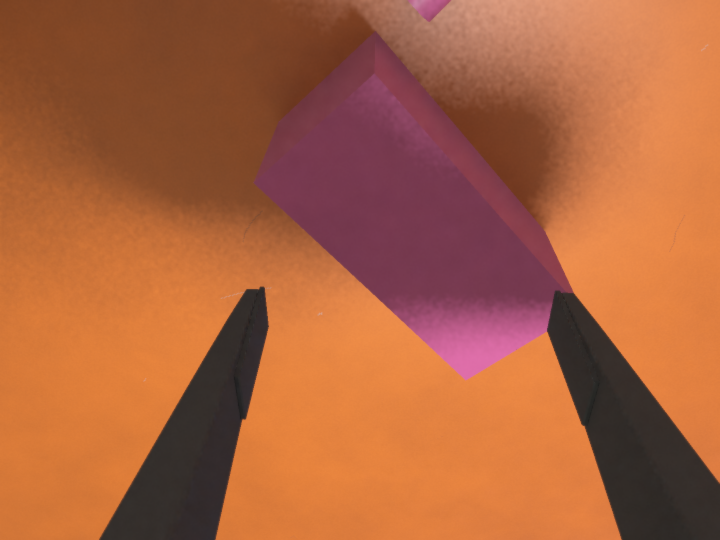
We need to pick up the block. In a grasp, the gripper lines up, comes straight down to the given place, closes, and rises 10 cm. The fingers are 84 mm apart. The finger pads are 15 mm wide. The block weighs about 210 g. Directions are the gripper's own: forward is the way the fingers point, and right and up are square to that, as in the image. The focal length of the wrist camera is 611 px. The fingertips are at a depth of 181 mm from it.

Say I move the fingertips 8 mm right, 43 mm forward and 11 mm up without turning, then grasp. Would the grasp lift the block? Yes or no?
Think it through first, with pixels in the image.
Open fingertips: [305, 208] and [548, 211]
Their height above the table: 21 mm
Way in: clear.
The fingers overlap it by 31 mm from their tips.
Width at the pads: 75 mm
Once gripped, the pads press on it about 15° from head-on.
Weight: about 210 g
Center of mass: [422, 210], 2 mm horizontally from the middle of where it's gripped
The pads can hold that.
Answer: Yes

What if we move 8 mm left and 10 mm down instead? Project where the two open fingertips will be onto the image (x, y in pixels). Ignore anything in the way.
[243, 332] and [518, 336]

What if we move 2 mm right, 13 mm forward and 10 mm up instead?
[275, 254] and [551, 257]

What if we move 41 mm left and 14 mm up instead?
[119, 265] and [412, 269]

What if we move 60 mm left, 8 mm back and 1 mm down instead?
[58, 321] and [347, 325]
